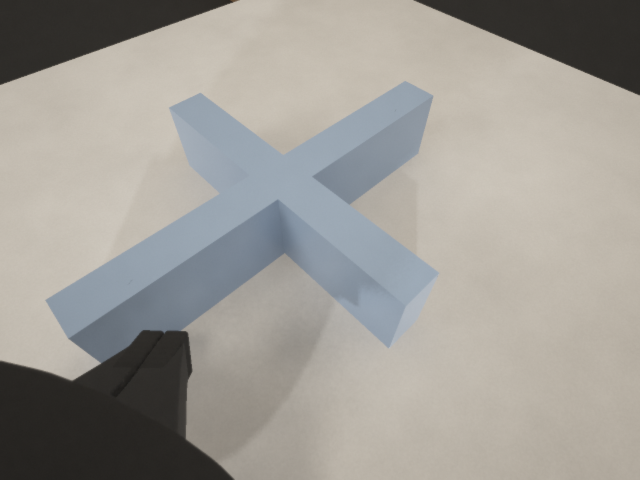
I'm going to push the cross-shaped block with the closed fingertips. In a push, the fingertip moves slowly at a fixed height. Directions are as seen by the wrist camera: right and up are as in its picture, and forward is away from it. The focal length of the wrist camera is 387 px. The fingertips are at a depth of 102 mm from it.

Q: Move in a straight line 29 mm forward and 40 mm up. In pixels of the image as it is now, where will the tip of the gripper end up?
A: [201, 209]

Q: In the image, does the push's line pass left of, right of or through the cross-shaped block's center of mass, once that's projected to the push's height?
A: Left of it

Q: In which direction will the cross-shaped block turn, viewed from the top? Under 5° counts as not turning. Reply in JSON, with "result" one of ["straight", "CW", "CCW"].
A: {"result": "CW"}
